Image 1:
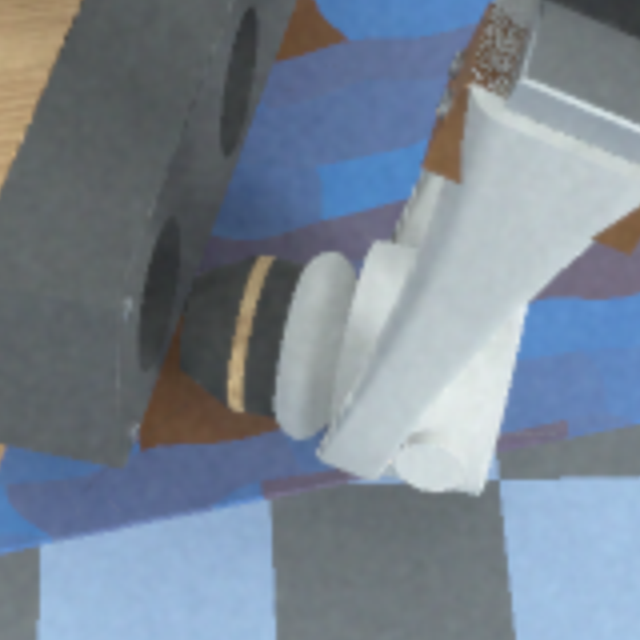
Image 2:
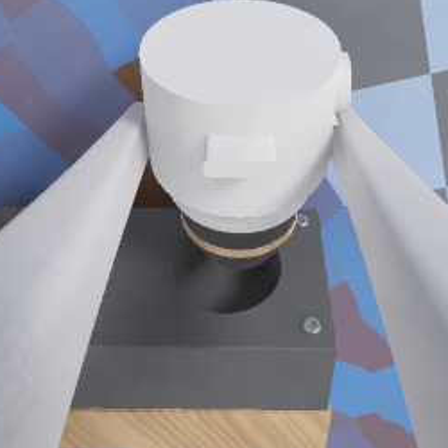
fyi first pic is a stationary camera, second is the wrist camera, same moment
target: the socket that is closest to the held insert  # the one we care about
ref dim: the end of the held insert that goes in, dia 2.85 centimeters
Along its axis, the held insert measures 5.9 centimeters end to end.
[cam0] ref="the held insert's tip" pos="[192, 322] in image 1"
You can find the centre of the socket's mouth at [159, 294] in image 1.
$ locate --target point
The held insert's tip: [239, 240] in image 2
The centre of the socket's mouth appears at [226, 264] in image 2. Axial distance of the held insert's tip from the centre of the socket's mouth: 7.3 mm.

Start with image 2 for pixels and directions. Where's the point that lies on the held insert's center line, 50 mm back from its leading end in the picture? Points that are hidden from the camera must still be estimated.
[239, 82]

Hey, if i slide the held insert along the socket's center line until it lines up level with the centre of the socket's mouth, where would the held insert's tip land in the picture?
[239, 258]

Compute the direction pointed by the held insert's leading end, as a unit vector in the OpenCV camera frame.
[0.00, 0.82, 0.57]

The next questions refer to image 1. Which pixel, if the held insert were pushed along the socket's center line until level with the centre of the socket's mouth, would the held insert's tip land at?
[154, 314]

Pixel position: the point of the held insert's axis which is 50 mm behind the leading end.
[455, 373]

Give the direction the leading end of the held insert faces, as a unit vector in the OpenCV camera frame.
[-0.96, -0.23, 0.17]

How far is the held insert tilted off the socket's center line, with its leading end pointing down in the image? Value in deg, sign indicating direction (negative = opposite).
0

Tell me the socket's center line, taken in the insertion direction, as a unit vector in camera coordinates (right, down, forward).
[-0.96, -0.23, 0.17]

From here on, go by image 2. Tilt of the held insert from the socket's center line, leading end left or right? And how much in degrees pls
0 degrees
